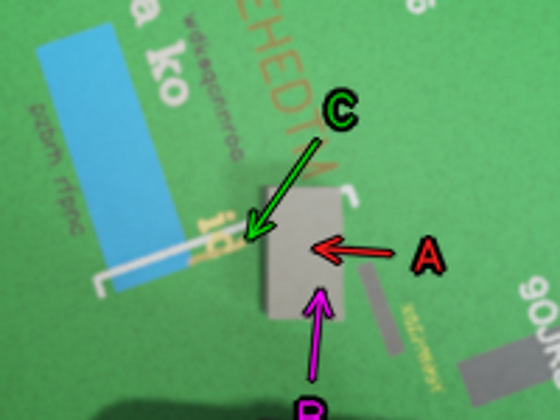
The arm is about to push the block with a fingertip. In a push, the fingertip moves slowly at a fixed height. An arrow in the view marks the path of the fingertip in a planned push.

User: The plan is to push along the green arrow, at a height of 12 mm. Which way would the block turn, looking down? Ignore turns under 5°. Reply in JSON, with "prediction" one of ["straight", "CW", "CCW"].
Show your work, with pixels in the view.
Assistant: The push goes from [316, 141] to [249, 237].
In the view, it goes mostly down.
The center of mass is at [301, 249].
The push's line passes left of the center of mass.
Pushing down, left of the center of mass, turns it counterclockwise.
Answer: {"prediction": "CCW"}
